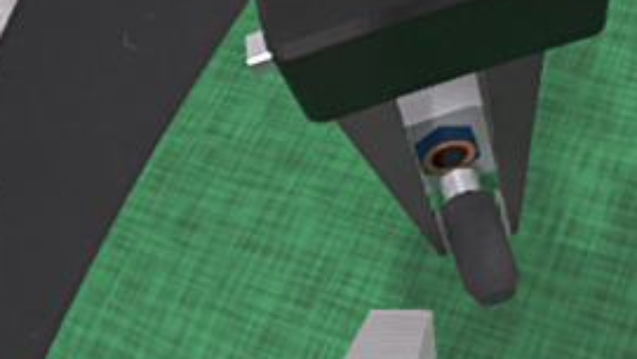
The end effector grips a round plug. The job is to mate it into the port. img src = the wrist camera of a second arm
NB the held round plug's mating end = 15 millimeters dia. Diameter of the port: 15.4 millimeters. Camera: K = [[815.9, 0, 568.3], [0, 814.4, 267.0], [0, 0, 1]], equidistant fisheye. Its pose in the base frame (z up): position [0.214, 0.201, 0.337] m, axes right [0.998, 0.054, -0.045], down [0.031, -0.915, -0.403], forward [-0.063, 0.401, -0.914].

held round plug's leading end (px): (456, 174)
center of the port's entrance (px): (449, 157)
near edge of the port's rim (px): (446, 146)
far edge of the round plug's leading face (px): (458, 180)
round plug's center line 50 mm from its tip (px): (495, 290)
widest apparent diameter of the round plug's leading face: 27 px
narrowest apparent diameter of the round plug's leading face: 13 px
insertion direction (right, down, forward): [-0.33, -0.86, 0.39]
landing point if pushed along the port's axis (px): (449, 153)
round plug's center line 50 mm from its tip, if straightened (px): (493, 287)
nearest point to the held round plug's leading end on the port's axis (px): (456, 177)
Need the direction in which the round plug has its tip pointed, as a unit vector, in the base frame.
[-0.38, 0.92, 0.05]
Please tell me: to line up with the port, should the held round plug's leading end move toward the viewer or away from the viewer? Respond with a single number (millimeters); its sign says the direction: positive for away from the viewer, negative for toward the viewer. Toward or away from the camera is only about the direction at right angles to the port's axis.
2.1
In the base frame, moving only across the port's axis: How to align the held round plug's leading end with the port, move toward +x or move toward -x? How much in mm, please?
-x, 0.5 mm
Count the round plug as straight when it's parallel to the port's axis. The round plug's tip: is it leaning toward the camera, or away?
toward
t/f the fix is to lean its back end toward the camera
true
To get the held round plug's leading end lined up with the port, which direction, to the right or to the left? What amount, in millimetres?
left, 0.5 mm
